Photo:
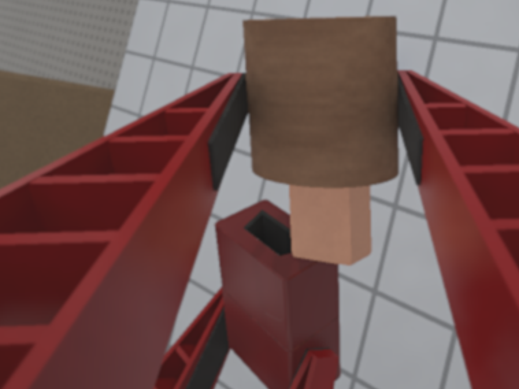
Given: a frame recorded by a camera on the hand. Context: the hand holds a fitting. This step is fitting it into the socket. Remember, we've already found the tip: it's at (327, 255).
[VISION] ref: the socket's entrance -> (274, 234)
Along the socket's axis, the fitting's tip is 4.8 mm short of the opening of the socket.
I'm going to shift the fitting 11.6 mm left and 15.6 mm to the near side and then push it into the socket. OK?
No. That move goes the wrong way. Tilt the fitting's tail end 11.8 degrees to the near side, pivoting on its tip. Roll it 24.2 degrees clockwise, as seen from its tail end. Move the fitting 11.6 mm left and 15.6 mm to the far side. Then guide it straight in.
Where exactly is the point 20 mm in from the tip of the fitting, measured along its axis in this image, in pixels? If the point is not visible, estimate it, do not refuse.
(323, 164)
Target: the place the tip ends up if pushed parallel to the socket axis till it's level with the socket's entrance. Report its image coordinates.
(327, 273)
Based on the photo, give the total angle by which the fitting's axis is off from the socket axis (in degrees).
11.8
